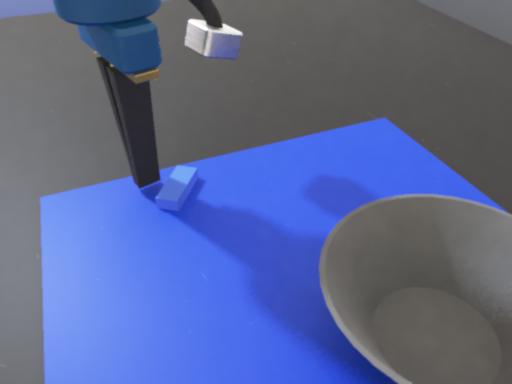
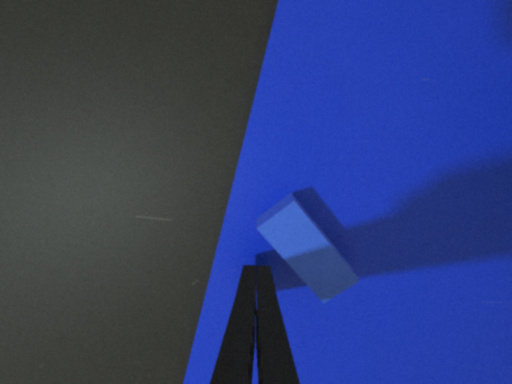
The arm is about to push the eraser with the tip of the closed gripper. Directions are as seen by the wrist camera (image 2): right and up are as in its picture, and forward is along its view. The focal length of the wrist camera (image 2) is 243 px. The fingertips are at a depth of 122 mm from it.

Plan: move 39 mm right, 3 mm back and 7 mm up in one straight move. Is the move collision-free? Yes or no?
No

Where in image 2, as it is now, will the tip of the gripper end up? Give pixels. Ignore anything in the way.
(334, 272)
